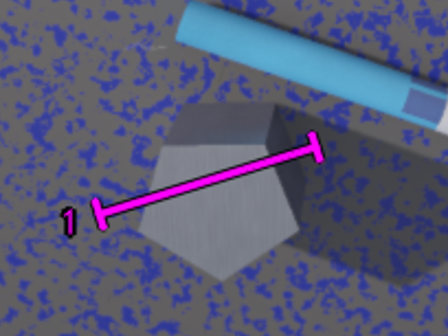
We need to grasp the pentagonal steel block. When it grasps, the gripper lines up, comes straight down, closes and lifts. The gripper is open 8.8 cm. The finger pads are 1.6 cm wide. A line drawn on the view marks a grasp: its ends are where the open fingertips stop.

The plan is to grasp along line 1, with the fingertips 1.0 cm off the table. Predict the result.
It's held firmly, and lifts cleanly.
